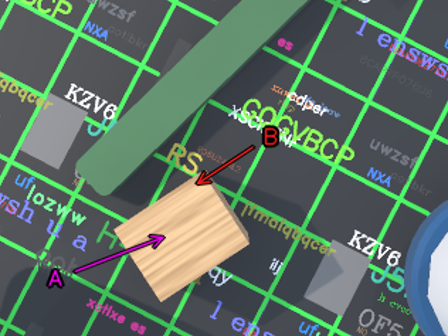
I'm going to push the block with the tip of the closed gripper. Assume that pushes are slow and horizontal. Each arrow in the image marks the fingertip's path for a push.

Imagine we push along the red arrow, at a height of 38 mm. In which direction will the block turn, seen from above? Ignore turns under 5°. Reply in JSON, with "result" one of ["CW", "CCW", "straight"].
{"result": "CCW"}
